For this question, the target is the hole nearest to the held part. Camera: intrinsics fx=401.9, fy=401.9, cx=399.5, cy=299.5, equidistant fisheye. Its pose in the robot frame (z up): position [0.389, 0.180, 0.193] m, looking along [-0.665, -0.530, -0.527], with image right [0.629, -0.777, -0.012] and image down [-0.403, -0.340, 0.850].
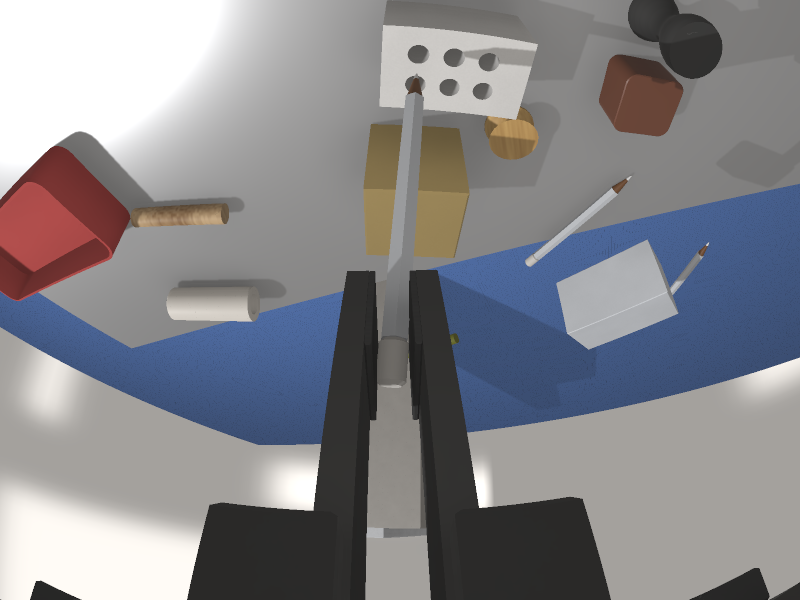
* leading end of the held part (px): (416, 74)
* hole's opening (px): (418, 54)
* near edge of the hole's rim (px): (418, 45)
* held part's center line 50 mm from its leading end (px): (408, 173)
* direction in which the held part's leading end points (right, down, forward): [0.07, -0.93, 0.37]
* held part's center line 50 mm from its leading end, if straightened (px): (420, 152)
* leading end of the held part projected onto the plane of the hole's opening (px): (415, 58)
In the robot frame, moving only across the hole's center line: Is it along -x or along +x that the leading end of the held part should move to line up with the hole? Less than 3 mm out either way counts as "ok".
ok
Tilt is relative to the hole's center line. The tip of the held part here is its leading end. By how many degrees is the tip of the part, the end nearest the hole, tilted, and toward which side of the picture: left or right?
4° to the right
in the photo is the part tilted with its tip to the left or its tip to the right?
right
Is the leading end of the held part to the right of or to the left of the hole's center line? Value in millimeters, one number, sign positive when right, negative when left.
-1.1
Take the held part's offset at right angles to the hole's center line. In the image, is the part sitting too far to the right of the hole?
No
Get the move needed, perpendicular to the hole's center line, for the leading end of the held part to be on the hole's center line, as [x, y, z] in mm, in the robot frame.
[2.2, 0.5, 0.0]
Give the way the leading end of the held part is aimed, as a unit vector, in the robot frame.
[0.17, 0.06, -0.98]
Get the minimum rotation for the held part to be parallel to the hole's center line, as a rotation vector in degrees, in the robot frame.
[-3, 10, 0]
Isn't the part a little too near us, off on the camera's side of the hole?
No
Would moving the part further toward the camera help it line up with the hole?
Yes
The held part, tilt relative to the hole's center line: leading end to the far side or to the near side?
near side
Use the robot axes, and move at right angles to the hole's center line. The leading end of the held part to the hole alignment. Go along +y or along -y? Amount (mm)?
+y, 0.5 mm
